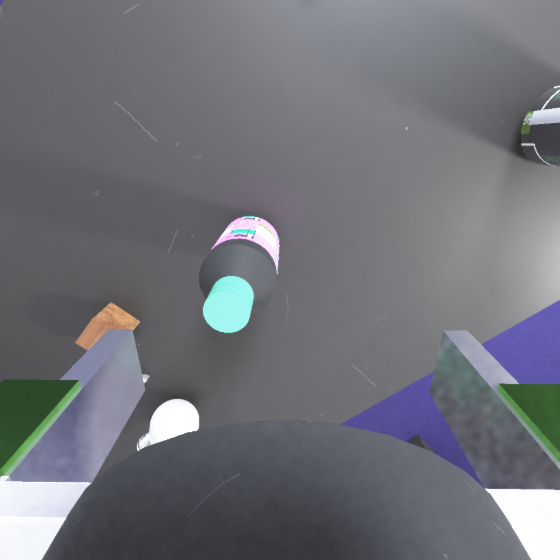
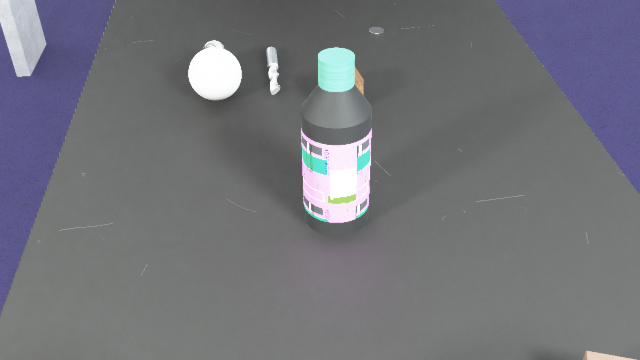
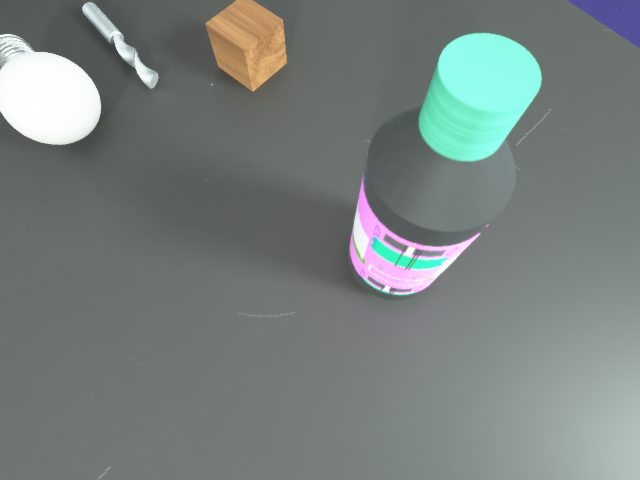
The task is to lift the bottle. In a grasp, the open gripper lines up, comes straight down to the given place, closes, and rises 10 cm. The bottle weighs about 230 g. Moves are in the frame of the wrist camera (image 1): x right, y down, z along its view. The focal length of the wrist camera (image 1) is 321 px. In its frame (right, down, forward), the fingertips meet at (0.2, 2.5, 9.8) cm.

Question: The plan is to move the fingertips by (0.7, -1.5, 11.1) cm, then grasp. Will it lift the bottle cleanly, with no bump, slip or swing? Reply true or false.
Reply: false

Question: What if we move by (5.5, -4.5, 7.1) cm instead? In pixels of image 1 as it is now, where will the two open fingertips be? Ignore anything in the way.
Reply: (303, 240) and (475, 240)

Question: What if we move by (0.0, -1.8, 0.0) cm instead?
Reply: (140, 299) and (434, 300)
